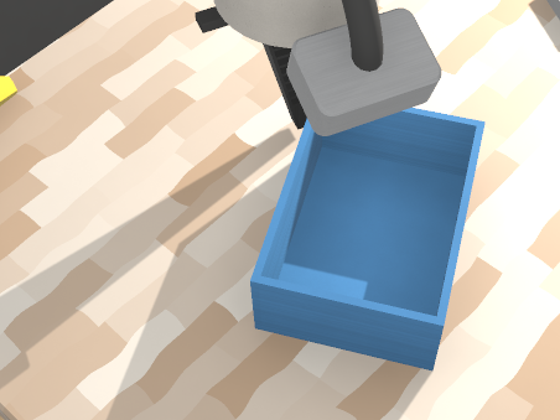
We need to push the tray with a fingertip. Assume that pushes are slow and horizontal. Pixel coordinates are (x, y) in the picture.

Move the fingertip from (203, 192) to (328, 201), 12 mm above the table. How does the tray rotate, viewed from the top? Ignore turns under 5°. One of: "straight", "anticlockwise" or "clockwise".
clockwise
